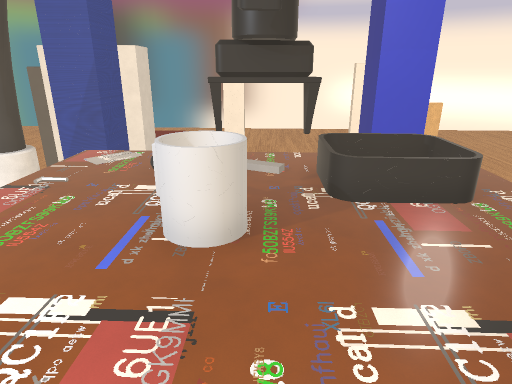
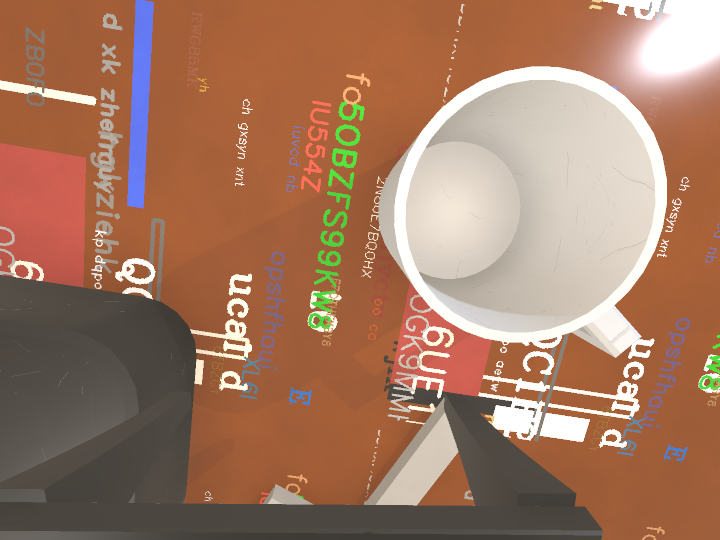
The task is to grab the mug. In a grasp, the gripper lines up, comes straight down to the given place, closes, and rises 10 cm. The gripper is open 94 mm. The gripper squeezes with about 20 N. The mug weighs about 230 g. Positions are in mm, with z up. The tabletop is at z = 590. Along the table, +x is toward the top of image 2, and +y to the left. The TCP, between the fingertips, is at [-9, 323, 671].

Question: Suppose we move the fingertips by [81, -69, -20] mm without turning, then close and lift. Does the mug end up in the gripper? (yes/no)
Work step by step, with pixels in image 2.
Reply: Open fingertips: [377, 177] and [620, 179]
Their height above the table: 61 mm
Way in: clear.
The fingers overlap it by 29 mm from their tips.
Width at the pads: 81 mm
Once gripped, the pads press on it about 10° from head-on.
Weight: about 230 g
Center of mass: [481, 222], 18 mm horizontally from the middle of where it's gripped
The pads can hold that.
Answer: yes
